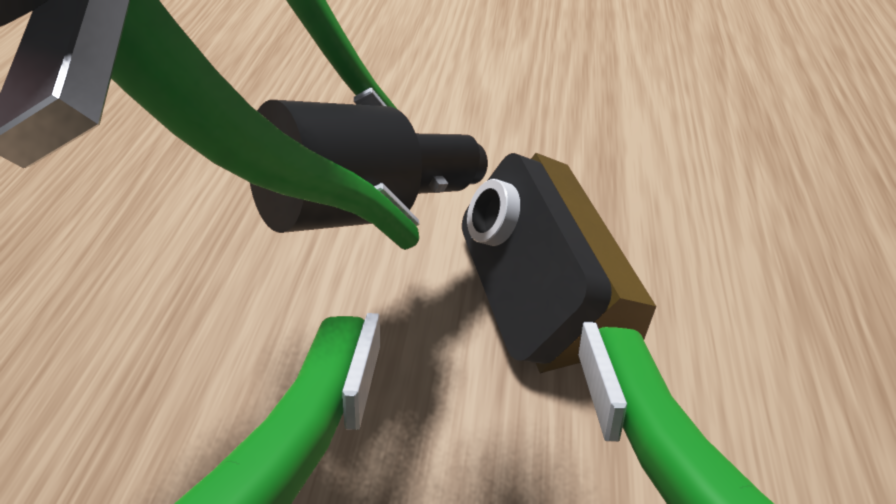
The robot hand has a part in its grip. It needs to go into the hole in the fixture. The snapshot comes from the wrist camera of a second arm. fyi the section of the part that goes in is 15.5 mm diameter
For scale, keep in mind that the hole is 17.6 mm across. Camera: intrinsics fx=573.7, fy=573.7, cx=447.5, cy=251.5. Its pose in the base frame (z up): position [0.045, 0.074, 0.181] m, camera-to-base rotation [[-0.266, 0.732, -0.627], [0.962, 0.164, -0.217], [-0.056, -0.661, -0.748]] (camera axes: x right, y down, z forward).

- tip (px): (473, 163)
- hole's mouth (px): (485, 210)
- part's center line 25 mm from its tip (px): (420, 164)
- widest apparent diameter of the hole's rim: 46 px
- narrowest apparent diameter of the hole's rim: 26 px
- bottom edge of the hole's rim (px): (478, 232)
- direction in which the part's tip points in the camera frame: [0.75, -0.12, 0.65]
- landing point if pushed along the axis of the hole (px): (496, 170)

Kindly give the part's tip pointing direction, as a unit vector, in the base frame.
[-0.69, 0.56, -0.45]

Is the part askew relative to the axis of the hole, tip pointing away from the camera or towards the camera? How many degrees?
13 deg away

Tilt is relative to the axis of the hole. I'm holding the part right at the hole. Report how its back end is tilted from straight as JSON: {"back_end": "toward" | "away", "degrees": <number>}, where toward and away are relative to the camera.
{"back_end": "toward", "degrees": 13}

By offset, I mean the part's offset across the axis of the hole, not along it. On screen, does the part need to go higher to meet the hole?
No

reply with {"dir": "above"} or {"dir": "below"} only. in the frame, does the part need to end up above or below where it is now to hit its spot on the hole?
{"dir": "below"}

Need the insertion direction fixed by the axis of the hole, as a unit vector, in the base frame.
[-0.41, 0.71, -0.57]

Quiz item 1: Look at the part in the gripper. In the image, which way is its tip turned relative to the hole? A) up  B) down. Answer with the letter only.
A

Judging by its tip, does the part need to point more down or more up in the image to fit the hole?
down

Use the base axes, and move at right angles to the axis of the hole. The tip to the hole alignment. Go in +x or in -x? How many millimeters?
11 mm +x
